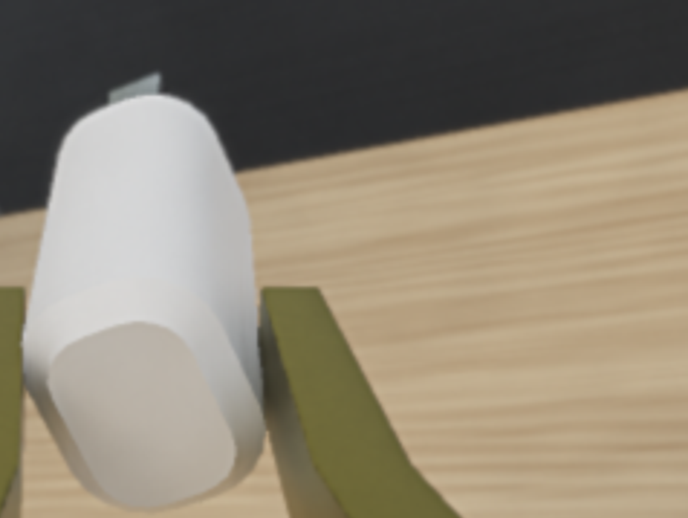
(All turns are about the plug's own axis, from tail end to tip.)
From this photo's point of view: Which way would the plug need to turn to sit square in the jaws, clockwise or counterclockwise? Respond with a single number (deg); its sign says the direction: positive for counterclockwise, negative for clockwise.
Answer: -25
